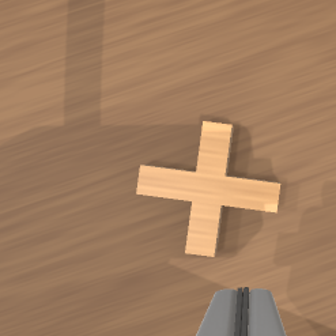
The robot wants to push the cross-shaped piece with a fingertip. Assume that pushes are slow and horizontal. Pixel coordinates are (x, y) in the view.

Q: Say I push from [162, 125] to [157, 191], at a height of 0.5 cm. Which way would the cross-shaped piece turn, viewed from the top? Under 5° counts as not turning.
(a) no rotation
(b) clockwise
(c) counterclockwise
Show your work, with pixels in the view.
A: In the view, it goes mostly down.
The center of mass is at [210, 188].
The push's line passes left of the center of mass.
Pushing down, left of the center of mass, turns it counterclockwise.
Answer: c
